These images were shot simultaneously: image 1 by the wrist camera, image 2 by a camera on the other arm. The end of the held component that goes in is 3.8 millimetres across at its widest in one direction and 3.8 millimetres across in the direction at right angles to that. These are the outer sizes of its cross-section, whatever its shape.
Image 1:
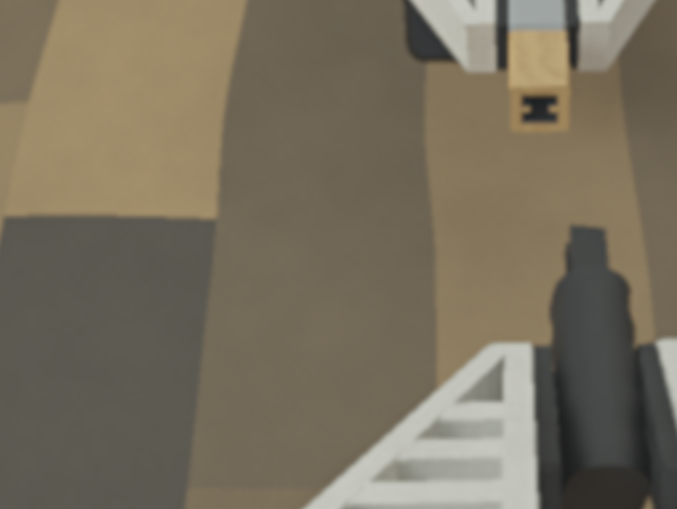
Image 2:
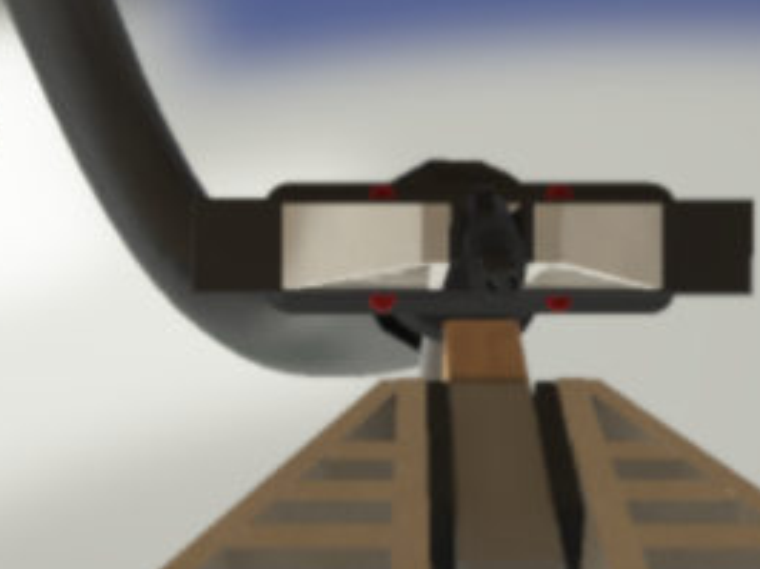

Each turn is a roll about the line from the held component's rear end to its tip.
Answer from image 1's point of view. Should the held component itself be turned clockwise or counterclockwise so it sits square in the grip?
counterclockwise
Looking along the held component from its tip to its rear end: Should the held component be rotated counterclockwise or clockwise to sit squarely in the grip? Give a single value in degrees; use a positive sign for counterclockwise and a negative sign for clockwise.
-9
